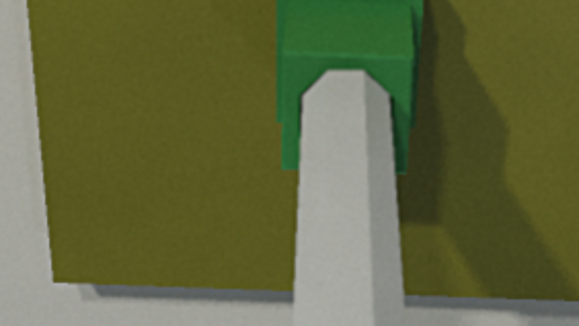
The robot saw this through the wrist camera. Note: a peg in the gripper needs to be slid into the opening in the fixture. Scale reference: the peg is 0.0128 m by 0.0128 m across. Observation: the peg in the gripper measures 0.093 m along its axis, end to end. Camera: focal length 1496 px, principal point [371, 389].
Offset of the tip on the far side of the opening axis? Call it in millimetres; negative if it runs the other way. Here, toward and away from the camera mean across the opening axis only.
-1.9
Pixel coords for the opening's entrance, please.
[346, 115]
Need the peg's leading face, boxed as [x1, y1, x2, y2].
[307, 72, 384, 144]
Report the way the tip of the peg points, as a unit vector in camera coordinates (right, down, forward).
[-0.02, -0.57, 0.82]
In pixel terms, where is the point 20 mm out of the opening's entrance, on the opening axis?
[344, 175]
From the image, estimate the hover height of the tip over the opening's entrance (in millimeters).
2.0
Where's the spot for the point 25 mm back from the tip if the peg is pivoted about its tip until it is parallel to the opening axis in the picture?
[343, 185]
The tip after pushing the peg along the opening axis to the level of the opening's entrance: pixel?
[346, 103]
